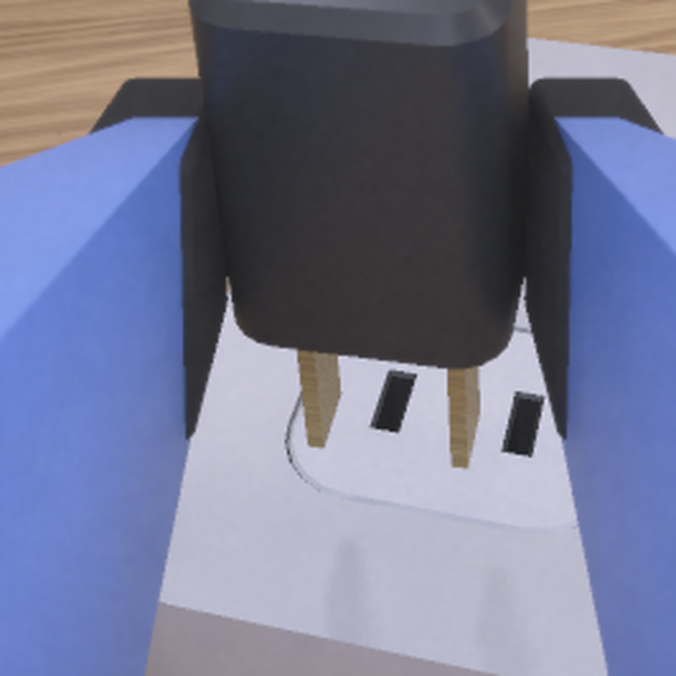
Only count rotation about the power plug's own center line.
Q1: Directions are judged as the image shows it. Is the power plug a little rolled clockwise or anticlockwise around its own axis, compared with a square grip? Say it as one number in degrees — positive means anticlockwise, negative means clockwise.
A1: -13
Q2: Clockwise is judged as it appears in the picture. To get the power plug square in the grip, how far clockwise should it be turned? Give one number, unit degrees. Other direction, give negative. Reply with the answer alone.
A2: -13
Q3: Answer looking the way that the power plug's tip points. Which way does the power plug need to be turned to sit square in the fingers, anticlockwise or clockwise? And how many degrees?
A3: Anticlockwise, 13 deg
